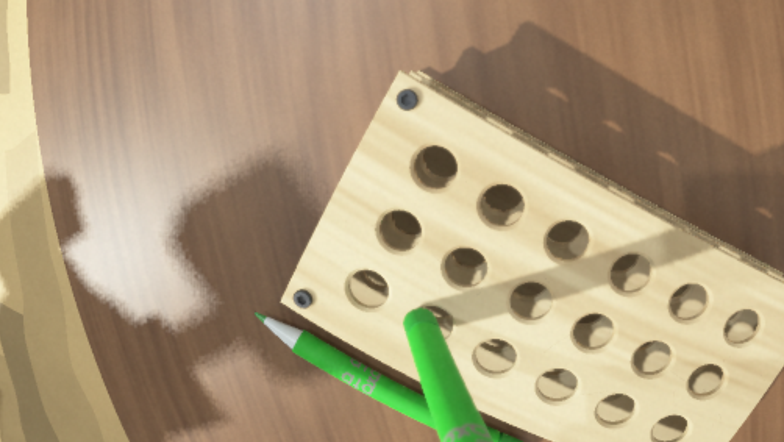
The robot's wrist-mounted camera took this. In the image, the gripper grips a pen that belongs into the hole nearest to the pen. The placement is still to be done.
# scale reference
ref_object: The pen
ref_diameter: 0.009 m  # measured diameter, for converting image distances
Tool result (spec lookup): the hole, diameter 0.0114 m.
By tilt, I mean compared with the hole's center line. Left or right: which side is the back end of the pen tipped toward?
Right
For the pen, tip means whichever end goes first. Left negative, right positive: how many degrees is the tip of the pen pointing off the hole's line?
-16°
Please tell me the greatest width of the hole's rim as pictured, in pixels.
42 px
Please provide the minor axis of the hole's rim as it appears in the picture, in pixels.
36 px
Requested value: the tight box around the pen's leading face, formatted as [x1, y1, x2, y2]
[406, 309, 431, 332]
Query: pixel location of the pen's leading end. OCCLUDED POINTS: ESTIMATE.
(419, 321)
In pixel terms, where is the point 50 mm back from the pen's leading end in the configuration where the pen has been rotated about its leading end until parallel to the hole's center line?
(382, 425)
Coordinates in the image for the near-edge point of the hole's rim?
(437, 308)
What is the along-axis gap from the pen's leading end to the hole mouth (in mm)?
1.2 mm
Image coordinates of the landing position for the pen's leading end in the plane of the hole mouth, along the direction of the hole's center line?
(419, 319)
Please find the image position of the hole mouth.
(432, 326)
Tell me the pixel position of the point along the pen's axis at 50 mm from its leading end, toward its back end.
(460, 426)
